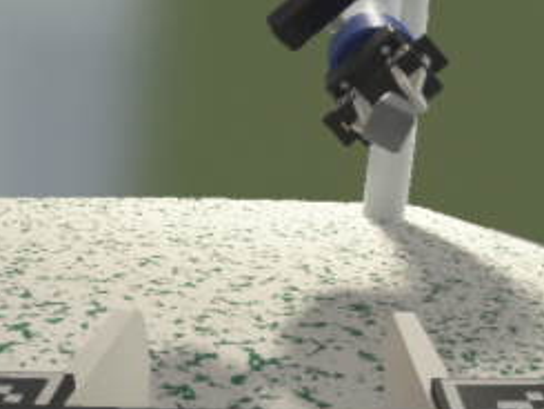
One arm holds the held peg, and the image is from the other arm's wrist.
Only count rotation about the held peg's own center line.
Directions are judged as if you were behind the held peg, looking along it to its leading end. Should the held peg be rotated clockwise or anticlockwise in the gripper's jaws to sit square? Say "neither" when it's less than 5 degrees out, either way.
anticlockwise
